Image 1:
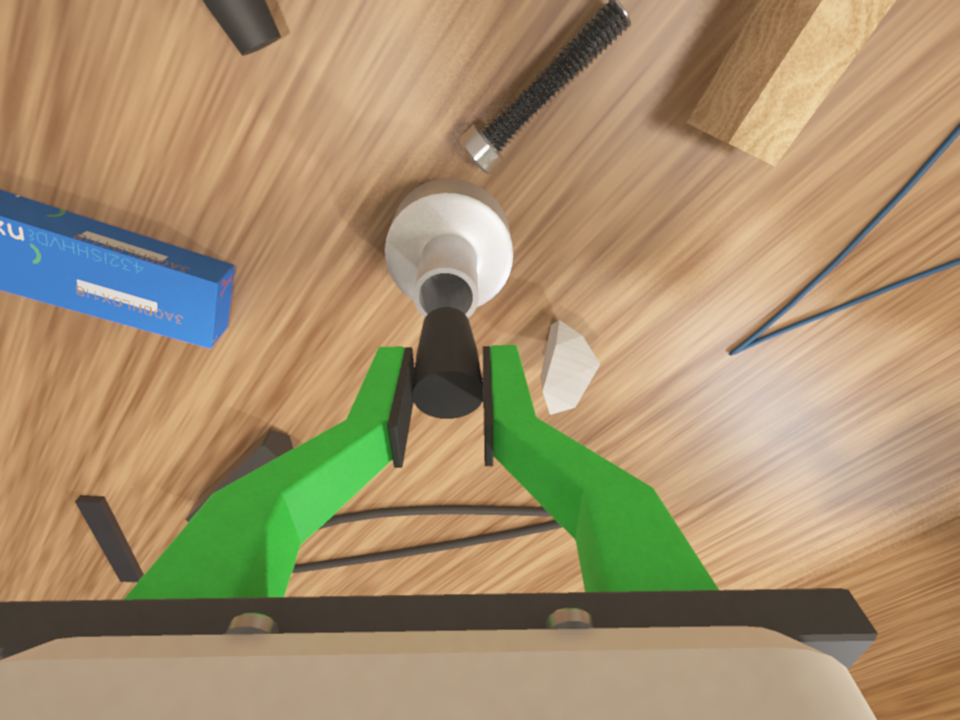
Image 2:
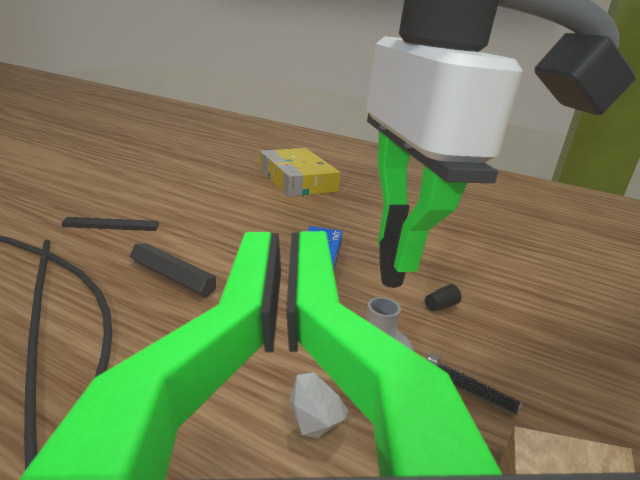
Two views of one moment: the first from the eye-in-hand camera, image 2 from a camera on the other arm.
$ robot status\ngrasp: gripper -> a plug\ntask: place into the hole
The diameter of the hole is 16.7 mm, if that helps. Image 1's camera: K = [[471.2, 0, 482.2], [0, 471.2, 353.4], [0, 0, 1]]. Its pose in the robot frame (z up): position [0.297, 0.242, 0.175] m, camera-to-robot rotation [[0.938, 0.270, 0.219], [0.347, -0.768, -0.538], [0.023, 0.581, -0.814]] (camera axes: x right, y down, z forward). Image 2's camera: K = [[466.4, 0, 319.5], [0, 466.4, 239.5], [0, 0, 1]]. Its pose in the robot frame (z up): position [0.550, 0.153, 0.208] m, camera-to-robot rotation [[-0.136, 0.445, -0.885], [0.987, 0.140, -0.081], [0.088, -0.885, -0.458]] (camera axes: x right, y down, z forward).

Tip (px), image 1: [446, 325]
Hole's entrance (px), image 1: [446, 297]
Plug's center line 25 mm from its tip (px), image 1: [448, 394]
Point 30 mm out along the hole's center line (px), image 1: [441, 354]
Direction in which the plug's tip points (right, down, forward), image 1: [-0.08, -0.68, 0.73]
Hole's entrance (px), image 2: [384, 306]
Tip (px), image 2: [392, 281]
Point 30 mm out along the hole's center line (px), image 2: [392, 263]
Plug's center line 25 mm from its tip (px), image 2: [394, 245]
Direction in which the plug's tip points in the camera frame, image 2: [0.03, 0.85, 0.53]
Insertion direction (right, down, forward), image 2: [-0.09, 0.88, 0.46]
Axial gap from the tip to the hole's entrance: 18.7 mm
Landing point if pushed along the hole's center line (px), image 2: [387, 307]
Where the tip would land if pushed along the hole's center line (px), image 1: [448, 292]
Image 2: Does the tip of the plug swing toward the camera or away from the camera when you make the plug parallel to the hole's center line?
Toward
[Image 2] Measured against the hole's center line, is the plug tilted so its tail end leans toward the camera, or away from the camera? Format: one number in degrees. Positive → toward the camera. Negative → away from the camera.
+6.3
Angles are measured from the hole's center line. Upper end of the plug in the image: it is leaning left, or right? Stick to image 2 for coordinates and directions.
left
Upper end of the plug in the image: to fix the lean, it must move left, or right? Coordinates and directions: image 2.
right
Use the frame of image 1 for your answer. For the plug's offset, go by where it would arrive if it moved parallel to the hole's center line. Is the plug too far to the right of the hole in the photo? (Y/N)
Y
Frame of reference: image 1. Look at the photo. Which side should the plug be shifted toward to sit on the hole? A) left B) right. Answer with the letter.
A
